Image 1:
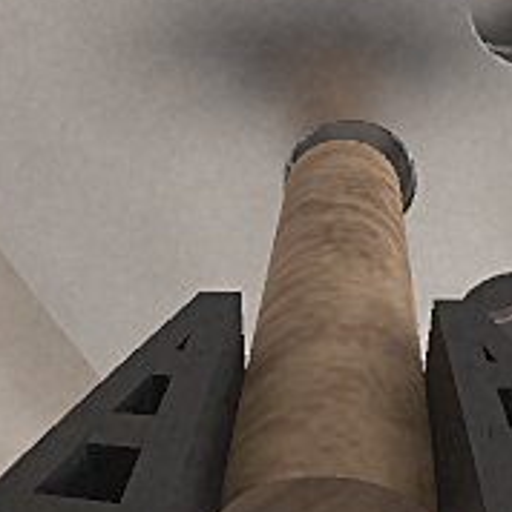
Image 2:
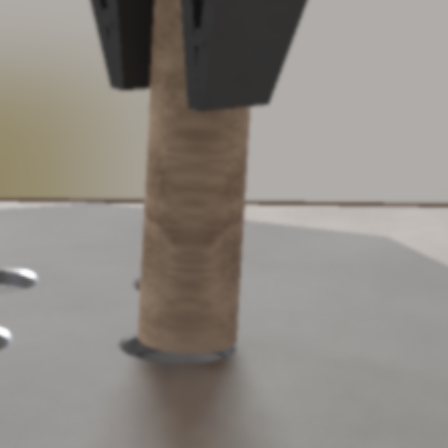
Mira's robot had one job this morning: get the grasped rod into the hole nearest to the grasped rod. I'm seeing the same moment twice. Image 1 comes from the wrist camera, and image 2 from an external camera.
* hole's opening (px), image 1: (350, 182)
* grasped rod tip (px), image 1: (342, 192)
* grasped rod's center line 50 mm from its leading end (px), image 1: (335, 372)
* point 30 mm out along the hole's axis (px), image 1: (355, 266)
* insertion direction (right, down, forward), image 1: [0.01, -0.54, 0.84]
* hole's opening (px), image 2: (178, 344)
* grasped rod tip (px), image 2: (187, 337)
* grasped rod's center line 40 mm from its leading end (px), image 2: (197, 148)
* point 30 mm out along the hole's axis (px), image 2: (182, 203)
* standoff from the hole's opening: 1.7 mm
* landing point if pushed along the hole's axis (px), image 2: (187, 345)
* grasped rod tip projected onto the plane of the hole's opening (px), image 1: (342, 188)
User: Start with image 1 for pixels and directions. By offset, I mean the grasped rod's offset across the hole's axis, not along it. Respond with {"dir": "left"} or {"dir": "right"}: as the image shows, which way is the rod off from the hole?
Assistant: {"dir": "left"}
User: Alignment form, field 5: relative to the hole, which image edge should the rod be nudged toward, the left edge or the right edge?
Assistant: Right edge
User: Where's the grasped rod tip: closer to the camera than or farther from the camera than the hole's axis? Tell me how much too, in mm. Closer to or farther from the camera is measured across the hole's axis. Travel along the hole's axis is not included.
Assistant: farther, 1.1 mm
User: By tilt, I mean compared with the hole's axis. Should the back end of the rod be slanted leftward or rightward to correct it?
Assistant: It should be slanted rightward.
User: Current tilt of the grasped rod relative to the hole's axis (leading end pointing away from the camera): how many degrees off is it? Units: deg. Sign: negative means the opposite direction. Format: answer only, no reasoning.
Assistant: 0
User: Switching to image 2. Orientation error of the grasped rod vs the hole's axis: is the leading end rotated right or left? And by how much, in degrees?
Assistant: left, 2 deg
